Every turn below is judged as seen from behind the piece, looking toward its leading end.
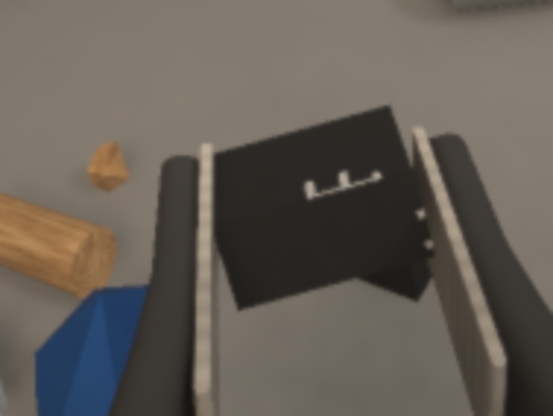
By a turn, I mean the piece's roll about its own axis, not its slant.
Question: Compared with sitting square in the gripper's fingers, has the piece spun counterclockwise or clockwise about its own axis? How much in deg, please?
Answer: 12° counterclockwise

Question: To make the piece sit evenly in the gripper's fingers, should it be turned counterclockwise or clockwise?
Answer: Clockwise
